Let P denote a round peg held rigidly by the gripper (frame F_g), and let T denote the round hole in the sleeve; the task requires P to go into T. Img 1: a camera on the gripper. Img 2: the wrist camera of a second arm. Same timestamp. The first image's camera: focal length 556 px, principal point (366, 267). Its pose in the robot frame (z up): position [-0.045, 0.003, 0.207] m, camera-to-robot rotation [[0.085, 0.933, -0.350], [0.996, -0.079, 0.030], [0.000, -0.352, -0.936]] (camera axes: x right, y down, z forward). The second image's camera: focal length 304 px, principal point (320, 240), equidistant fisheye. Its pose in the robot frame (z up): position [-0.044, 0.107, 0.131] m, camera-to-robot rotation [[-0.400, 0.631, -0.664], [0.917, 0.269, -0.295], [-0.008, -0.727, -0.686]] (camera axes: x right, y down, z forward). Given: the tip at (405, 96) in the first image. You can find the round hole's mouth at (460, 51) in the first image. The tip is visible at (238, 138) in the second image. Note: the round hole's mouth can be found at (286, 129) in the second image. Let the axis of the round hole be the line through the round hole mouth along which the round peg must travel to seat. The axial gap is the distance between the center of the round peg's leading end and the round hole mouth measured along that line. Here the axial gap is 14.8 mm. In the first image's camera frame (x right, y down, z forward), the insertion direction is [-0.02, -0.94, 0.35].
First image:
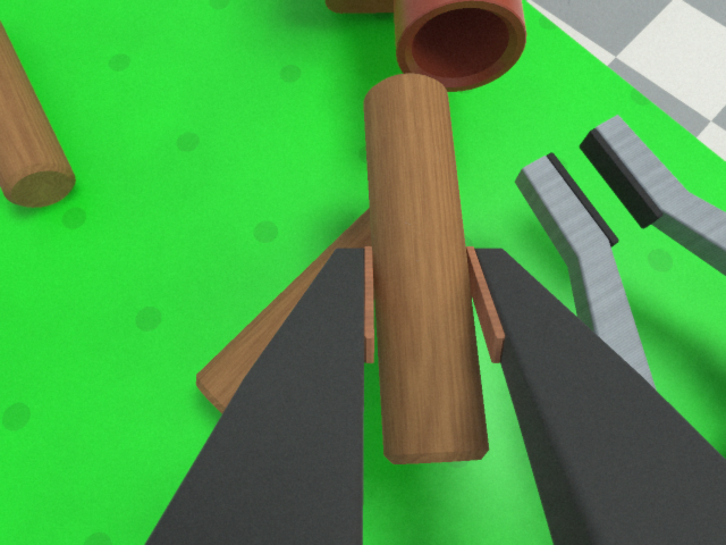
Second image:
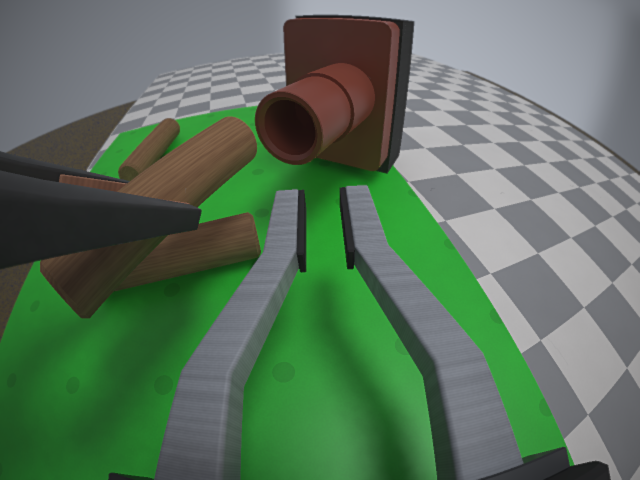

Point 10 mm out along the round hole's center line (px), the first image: (463, 79)
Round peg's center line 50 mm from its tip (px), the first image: (419, 262)
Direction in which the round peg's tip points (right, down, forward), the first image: [-0.05, -0.94, 0.32]
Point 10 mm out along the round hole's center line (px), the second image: (274, 137)
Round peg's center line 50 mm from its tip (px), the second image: (157, 201)
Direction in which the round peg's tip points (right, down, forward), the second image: [0.43, -0.64, 0.63]
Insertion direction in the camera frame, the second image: [0.46, -0.61, 0.64]
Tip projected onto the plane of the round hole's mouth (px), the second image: (257, 126)
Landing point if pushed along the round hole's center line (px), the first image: (402, 54)
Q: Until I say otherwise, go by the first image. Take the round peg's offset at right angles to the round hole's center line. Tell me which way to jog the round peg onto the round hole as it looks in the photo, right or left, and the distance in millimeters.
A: Right, 17 millimeters
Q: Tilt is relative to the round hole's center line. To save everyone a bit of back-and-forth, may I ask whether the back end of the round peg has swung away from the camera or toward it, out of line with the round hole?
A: Away
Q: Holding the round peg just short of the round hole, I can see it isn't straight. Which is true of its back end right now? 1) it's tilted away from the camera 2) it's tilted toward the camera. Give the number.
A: 1
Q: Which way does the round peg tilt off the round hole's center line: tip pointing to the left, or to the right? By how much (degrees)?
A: Left, 1°
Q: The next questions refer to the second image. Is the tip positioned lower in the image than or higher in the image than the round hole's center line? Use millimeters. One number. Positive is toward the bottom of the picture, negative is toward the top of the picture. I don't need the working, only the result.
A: -9
